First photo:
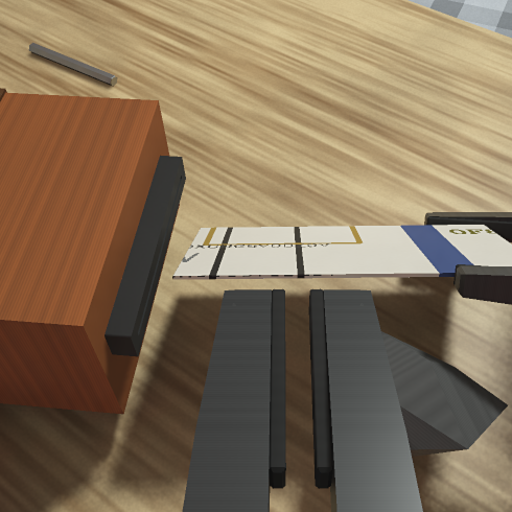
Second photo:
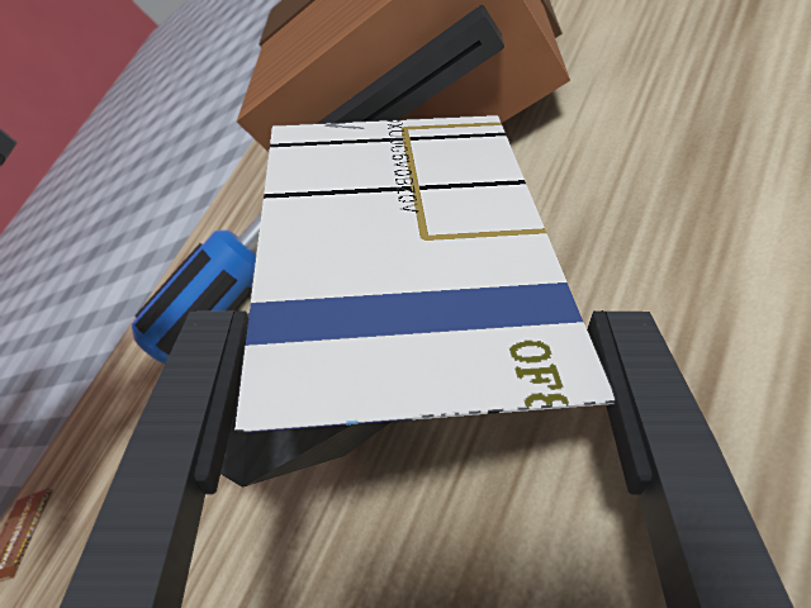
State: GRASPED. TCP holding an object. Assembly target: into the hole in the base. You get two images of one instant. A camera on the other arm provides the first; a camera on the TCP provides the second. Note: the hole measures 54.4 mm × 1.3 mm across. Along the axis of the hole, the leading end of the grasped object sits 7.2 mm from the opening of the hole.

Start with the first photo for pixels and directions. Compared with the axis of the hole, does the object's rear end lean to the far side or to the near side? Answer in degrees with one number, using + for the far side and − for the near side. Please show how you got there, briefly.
If it were straight, the object would be seen about 78° from end-on
It's seen about 82° from end-on
Its rear end leans 82 - 78 = 4° to the far side, so its tip points to the near side
Answer: 4

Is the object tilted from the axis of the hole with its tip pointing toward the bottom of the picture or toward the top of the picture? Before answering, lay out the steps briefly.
Tip at (188, 249)
50 mm back along its center line: (376, 247)
If it were straight, that would be at (377, 262)
The difference has a component of 15.1 px toward the top of the picture
At about 3.82 px/mm, that's 15.1 / 3.82 = 4.0 mm
Its rear end leans asin(4.0 / 50) = 5° that way, so its tip points toward the bottom of the picture
Answer: Down

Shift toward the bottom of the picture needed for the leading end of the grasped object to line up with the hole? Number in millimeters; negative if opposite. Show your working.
Tip at (188, 249), hole at (161, 248)
Gap along the axis ≈ 7.2 mm
Pushed straight in, it lands at (161, 248)
Its miss has a component of 0.2 px toward the top of the picture
Scale that way ≈ 3.76 px/mm
Offset = 0.2 / 3.76 = 0.1 mm
Answer: 0.1

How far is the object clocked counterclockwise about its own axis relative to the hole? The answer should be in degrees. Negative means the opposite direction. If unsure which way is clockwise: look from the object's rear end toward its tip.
-37
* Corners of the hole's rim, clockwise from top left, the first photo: (180, 177), (181, 180), (139, 332), (138, 329)
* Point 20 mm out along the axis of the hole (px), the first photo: (236, 253)
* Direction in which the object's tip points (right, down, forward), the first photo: [-1.00, 0.01, 0.00]
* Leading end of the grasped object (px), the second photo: (386, 122)
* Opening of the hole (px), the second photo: (386, 106)
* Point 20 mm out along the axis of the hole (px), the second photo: (385, 153)
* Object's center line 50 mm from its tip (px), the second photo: (405, 255)
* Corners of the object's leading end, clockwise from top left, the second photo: (278, 125), (492, 115), (491, 119), (278, 129)
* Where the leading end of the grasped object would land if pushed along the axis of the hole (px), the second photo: (387, 106)
